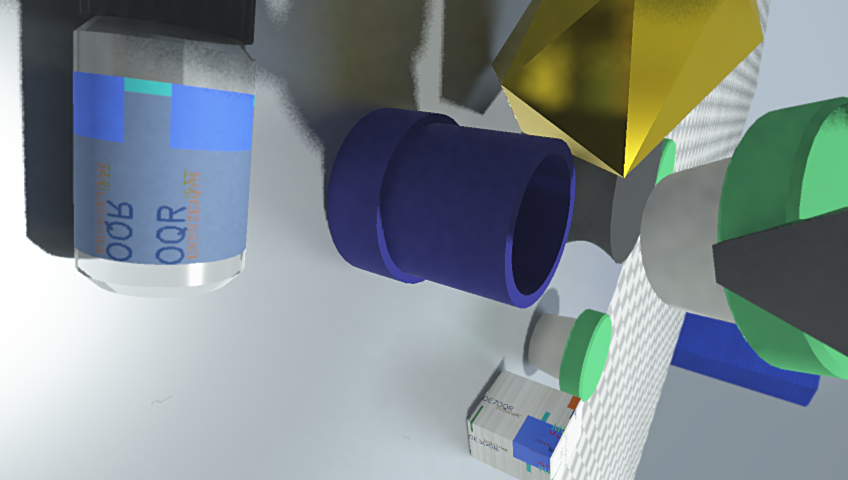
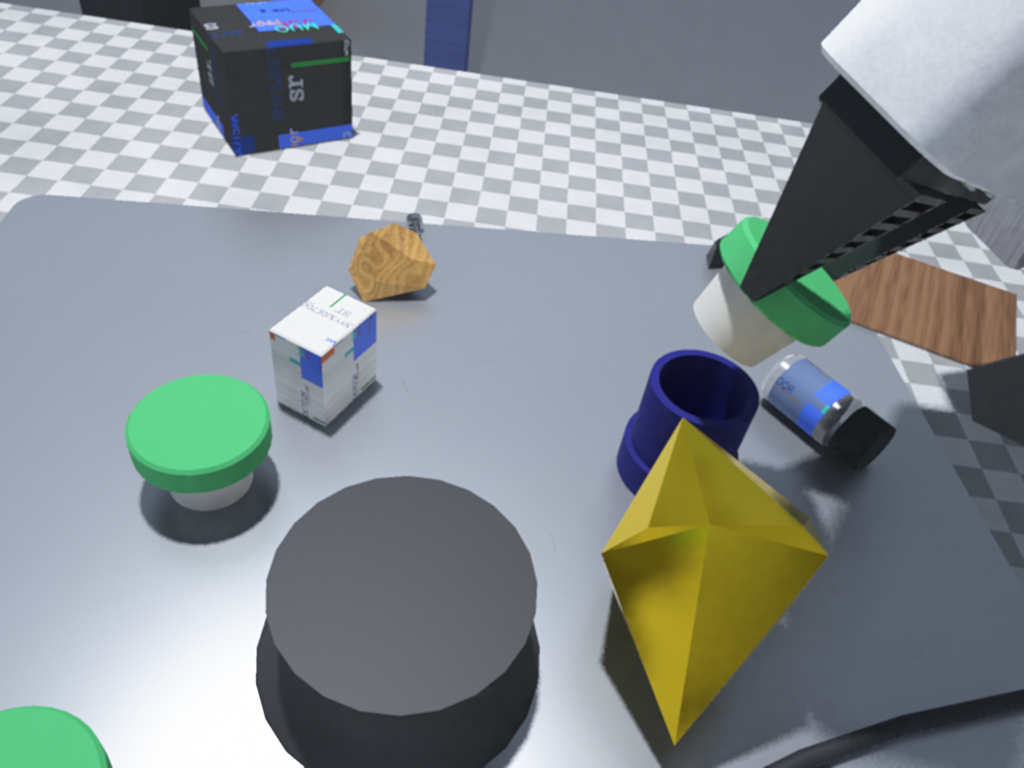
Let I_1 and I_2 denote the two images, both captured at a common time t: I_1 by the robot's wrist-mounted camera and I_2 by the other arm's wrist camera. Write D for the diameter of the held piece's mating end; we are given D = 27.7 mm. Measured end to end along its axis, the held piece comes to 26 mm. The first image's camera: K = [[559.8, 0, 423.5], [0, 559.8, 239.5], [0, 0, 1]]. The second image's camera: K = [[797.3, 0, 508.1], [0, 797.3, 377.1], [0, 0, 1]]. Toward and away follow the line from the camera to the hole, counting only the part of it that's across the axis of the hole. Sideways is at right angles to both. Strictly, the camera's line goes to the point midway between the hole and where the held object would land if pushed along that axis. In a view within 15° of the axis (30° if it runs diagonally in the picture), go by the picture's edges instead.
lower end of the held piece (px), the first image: x=683, y=240
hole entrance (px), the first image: x=543, y=225
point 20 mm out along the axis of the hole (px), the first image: x=650, y=248
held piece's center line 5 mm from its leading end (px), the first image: x=711, y=240
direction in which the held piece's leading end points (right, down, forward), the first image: [-0.54, 0.02, 0.84]
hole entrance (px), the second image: x=704, y=386
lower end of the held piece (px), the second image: x=726, y=332
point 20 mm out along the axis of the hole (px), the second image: x=724, y=336
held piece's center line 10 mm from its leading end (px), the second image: x=752, y=308
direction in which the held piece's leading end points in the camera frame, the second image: [-0.58, 0.61, 0.54]
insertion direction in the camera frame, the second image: [-0.12, 0.72, 0.69]
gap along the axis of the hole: 24.5 mm
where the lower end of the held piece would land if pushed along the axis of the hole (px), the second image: x=701, y=394
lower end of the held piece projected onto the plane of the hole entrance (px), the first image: x=552, y=214

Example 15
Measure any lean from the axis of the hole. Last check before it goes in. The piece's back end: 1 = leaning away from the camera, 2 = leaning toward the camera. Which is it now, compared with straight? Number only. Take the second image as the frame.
1

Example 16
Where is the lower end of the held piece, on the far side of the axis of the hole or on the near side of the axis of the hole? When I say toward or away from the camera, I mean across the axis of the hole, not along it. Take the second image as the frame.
near side

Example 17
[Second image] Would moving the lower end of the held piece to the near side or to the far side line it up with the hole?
far side

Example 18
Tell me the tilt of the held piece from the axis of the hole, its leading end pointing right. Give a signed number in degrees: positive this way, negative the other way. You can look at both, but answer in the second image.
-25

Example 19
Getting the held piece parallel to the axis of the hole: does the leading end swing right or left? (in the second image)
right

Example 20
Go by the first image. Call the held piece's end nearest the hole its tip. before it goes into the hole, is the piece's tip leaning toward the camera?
no

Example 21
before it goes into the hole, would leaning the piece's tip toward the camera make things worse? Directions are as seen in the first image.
no
